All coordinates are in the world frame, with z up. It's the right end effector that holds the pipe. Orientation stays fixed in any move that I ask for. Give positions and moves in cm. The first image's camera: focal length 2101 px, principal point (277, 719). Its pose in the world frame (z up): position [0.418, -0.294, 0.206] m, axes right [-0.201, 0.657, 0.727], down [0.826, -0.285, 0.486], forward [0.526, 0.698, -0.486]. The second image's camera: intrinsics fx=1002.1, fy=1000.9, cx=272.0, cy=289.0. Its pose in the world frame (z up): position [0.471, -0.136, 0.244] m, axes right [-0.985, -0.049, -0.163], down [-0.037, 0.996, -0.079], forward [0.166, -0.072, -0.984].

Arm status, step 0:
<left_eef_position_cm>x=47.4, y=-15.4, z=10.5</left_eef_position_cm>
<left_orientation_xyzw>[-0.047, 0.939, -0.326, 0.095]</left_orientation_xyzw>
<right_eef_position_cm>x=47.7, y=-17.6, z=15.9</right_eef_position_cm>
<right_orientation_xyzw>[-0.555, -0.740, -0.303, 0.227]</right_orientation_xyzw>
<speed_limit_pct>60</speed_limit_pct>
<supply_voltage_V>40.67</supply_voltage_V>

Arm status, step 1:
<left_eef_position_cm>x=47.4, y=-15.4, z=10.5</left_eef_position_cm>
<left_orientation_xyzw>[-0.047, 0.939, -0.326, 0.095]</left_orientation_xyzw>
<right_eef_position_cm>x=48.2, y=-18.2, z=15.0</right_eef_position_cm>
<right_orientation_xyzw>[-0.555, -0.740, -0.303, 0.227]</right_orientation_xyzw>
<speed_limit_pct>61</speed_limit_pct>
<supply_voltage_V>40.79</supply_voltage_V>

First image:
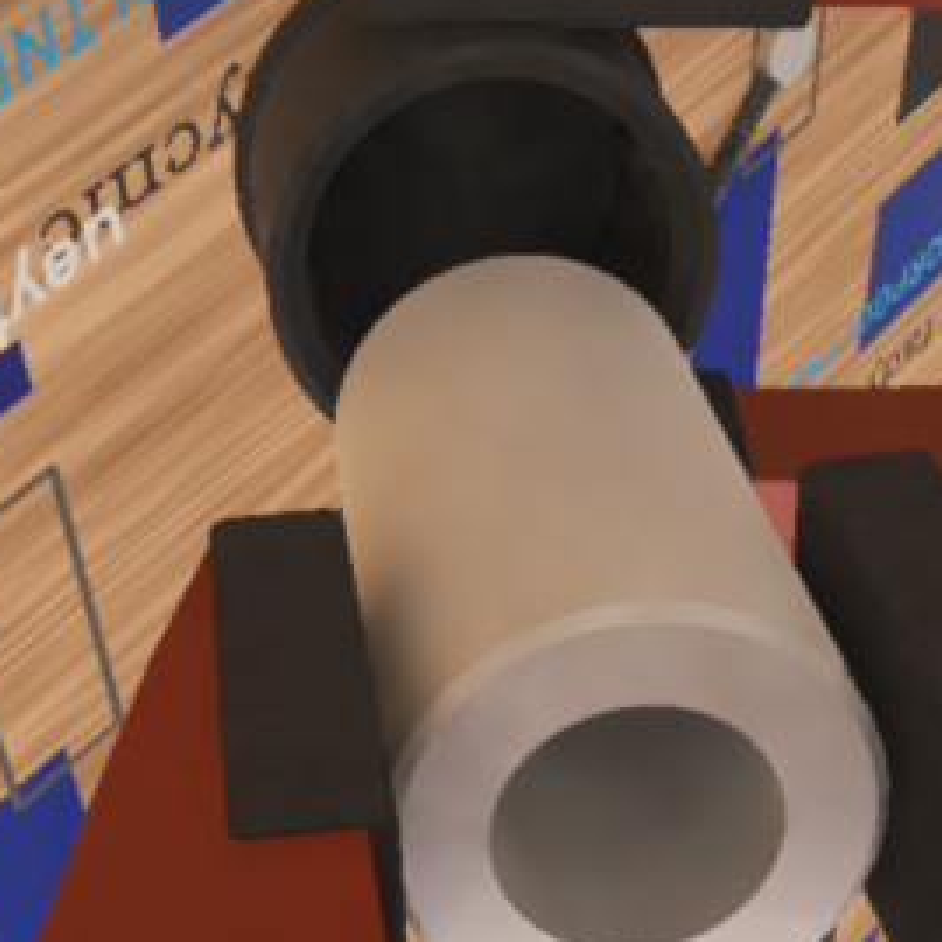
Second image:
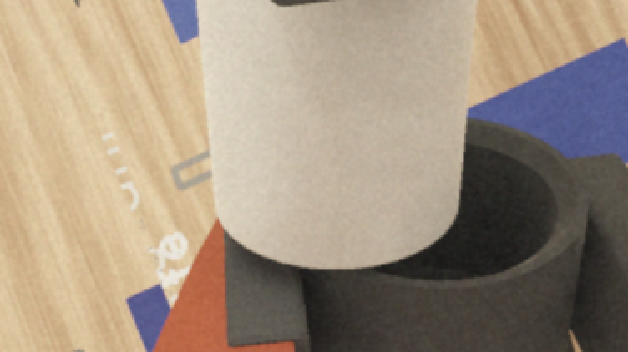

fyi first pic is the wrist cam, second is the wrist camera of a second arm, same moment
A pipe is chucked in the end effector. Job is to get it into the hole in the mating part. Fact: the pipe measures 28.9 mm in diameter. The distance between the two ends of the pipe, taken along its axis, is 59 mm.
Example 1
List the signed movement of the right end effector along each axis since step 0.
x=0.5, y=-0.6, z=-0.9

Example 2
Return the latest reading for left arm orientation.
[-0.047, 0.939, -0.326, 0.095]
